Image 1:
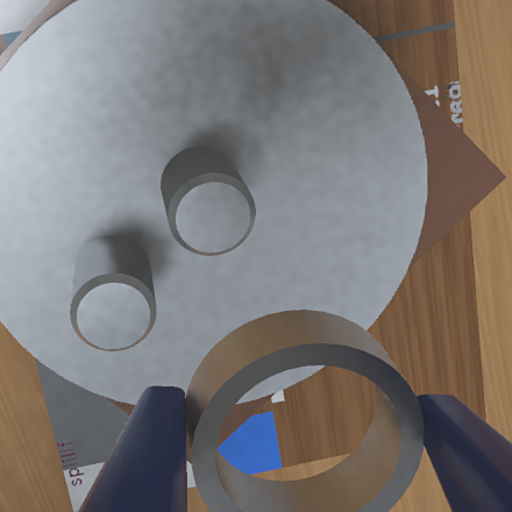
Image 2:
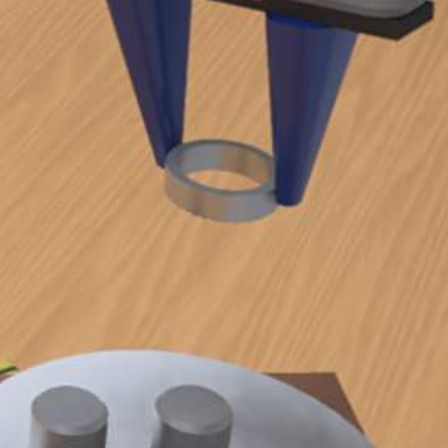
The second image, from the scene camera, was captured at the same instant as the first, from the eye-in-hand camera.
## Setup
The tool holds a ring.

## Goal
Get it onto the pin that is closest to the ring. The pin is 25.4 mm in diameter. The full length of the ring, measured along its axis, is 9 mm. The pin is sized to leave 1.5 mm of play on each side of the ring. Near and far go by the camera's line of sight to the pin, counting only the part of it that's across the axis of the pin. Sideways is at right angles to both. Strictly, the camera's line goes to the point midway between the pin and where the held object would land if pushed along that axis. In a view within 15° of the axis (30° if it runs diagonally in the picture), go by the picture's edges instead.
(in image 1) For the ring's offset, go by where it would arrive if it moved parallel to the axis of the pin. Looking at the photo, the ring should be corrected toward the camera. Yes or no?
No
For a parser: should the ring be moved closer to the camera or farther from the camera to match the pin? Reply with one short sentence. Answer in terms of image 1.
It should be moved farther from the camera.
